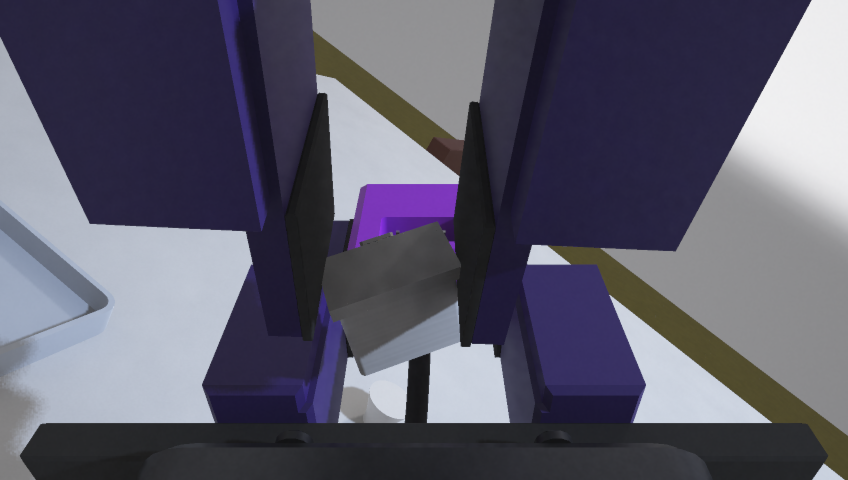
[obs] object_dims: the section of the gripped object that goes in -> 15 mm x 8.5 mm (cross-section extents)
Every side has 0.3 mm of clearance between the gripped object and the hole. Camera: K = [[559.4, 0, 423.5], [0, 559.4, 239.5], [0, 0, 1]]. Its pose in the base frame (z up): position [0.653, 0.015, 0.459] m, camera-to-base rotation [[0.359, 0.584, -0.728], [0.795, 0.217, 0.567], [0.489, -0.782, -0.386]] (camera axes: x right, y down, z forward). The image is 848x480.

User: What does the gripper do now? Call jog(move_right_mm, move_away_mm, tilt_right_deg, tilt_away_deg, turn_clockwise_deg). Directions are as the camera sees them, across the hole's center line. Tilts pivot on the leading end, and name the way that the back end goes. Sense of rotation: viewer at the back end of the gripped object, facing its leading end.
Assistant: jog(2.6, 32.6, 8, 11, 18)
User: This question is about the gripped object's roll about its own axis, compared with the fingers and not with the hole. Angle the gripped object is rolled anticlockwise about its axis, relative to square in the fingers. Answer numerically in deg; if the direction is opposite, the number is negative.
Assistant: +18
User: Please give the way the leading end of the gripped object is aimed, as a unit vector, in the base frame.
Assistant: [-0.02, 0.65, -0.76]
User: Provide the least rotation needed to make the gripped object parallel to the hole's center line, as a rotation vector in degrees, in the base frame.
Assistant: [-11, -6, -5]
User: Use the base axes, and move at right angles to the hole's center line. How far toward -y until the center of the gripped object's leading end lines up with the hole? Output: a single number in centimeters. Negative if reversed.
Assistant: -1.34
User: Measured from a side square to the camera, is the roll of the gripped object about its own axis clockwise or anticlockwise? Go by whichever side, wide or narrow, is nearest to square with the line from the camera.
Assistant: Anticlockwise
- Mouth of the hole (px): [420, 228]
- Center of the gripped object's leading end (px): [405, 336]
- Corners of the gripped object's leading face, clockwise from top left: [348, 331], [445, 298], [466, 341], [361, 378]
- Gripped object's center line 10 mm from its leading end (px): [393, 289]
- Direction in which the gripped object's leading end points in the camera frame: [0.14, 0.72, 0.68]
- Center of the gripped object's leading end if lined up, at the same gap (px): [420, 219]
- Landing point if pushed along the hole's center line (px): [405, 346]
